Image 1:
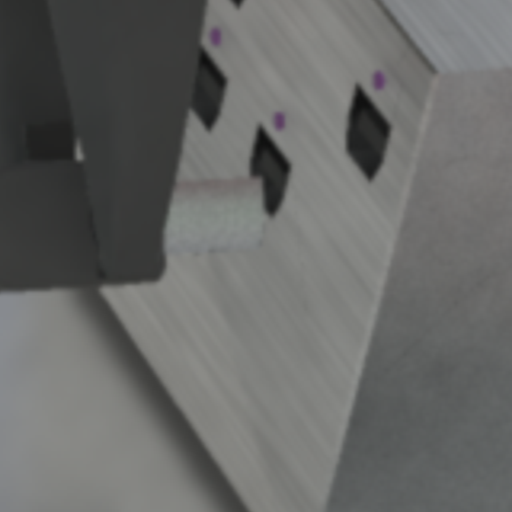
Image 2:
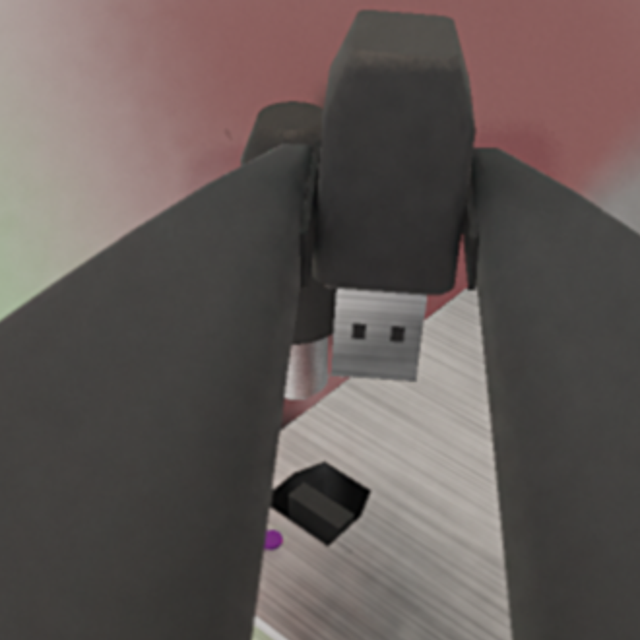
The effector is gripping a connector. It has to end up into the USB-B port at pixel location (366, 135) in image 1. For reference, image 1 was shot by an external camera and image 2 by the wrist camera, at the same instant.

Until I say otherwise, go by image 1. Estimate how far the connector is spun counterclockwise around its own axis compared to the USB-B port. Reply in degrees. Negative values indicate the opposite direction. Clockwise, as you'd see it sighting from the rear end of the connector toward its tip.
+38
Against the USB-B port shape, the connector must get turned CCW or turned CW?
CW
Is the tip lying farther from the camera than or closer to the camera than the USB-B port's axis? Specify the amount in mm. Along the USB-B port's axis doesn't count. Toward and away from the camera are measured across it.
4.4 mm farther
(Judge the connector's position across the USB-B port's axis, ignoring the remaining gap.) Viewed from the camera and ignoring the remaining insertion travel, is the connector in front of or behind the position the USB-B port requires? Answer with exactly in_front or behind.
behind
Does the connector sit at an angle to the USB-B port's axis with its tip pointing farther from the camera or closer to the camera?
closer
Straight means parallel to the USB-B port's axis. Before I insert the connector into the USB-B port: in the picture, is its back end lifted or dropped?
Lifted
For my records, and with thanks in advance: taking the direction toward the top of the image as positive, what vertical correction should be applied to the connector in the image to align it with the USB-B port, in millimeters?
+6.9 mm
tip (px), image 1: [249, 214]
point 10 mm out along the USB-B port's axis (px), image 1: [278, 143]
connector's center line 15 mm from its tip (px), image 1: [114, 222]
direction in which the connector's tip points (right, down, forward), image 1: [0.96, -0.08, 0.26]
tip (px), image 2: [374, 355]
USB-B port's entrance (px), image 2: [321, 498]
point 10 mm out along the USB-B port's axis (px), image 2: [322, 416]
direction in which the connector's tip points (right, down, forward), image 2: [-0.08, 0.89, 0.46]
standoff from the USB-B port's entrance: 11.8 mm
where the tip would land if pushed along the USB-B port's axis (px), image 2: [370, 449]
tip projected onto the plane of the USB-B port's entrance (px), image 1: [351, 204]
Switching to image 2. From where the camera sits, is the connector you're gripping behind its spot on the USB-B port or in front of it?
Behind
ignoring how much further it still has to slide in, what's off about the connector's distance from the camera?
it's too far
